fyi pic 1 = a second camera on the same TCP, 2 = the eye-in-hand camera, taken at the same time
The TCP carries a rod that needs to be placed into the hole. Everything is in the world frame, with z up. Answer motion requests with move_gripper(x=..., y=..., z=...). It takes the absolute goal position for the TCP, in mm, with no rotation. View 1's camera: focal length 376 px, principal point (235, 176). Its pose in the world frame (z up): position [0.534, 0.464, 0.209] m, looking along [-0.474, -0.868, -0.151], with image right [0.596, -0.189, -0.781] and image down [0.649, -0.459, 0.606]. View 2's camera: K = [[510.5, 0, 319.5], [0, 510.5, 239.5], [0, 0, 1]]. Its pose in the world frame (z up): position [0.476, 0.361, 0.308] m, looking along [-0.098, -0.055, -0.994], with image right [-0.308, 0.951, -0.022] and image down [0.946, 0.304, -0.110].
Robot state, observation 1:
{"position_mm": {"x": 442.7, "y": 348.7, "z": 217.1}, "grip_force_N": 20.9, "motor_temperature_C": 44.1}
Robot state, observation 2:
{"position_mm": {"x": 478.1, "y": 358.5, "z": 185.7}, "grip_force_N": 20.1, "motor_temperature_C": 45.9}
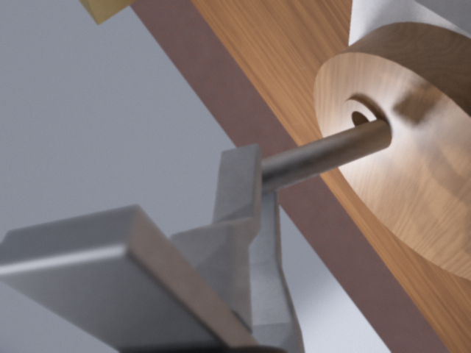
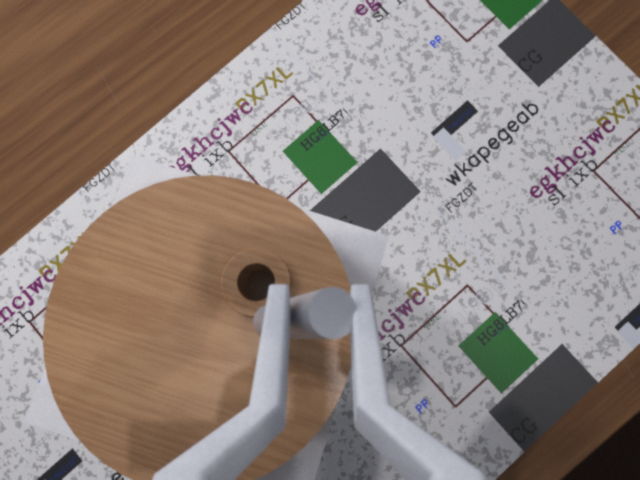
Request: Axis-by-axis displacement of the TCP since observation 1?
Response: {"x": 35.4, "y": 9.8, "z": -31.4}

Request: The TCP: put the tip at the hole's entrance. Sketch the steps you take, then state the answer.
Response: Now at {"x": 478.1, "y": 358.5, "z": 185.7}
Move by {"x": -10.9, "y": -9.1, "z": -3.9}
x: 478.1 - 10.9 = 467.2
y: 358.5 - 9.1 = 349.4
z: 185.7 - 3.9 = 181.8
Answer: move_gripper(x=467.2, y=349.4, z=181.8)

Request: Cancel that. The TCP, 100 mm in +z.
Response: move_gripper(x=478.1, y=358.5, z=285.7)
